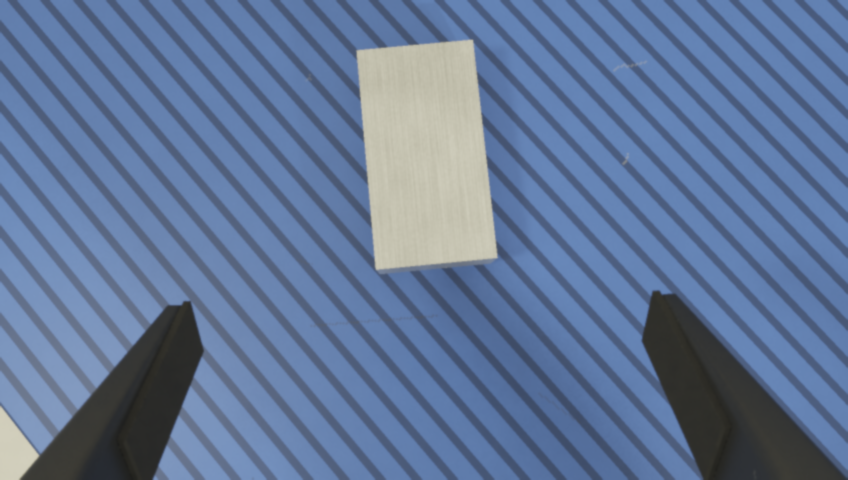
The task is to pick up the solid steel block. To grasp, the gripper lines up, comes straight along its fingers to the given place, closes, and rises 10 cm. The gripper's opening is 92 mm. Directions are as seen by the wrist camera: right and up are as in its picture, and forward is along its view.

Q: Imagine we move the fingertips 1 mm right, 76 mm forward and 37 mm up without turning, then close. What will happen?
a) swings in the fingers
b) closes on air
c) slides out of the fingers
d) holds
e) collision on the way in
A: d

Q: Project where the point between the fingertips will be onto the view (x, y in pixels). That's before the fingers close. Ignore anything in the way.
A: (426, 175)

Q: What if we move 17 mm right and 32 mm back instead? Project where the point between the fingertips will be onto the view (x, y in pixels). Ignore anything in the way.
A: (528, 346)

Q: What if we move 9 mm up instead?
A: (422, 275)
